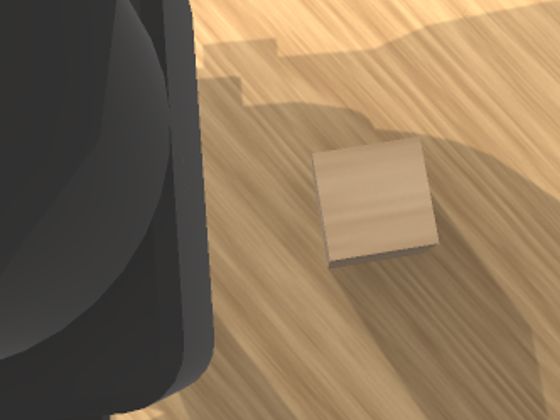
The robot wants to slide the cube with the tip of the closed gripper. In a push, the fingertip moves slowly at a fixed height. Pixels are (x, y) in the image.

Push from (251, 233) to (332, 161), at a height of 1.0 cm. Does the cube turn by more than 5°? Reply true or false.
true
